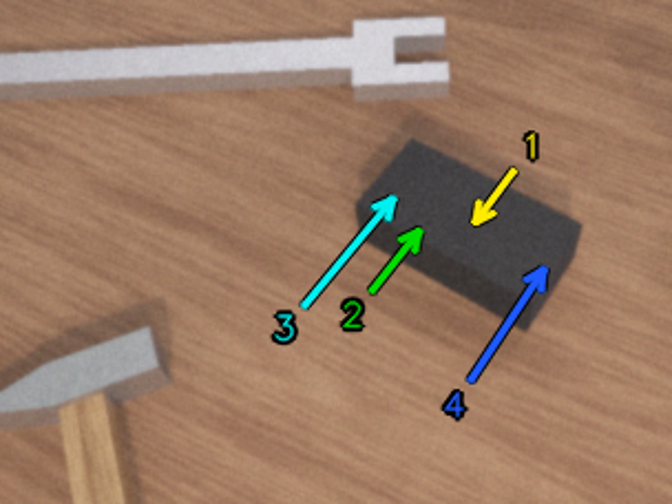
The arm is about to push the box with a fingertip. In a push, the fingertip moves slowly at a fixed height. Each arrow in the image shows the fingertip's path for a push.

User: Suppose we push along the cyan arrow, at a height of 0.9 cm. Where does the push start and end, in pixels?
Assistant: From (304, 305) to (392, 199)

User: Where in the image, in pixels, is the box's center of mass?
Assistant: (467, 231)

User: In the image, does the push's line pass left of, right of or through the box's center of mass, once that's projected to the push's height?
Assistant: Left of it

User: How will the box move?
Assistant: It slides, and turns clockwise by about 30° (seen from above).
